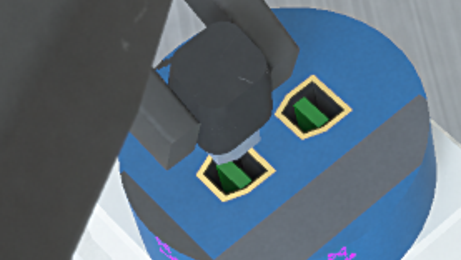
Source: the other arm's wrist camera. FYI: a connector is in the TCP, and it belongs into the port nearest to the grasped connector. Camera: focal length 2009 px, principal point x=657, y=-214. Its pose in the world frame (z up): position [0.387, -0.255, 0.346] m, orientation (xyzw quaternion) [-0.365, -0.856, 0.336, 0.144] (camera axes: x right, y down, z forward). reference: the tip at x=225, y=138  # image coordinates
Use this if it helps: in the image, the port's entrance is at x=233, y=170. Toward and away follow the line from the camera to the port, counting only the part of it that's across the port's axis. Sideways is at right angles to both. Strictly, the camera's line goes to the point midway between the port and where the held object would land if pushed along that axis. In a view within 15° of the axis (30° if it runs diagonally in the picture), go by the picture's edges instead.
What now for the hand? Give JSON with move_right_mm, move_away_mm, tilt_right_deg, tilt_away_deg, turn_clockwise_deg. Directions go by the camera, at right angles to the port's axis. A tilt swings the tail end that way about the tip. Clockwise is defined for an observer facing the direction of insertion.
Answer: {"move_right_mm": -0.2, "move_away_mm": 0.6, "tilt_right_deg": -4, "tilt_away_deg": 14, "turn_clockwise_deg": 0}
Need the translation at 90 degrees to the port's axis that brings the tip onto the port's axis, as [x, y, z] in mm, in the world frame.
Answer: [0.0, -0.6, 0.0]
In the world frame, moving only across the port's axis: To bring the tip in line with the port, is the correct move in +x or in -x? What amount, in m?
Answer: 0.0000 m
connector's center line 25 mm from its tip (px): x=219, y=76
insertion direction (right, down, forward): [0.00, 0.68, 0.73]
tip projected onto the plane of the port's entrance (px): x=235, y=172
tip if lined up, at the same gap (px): x=223, y=135
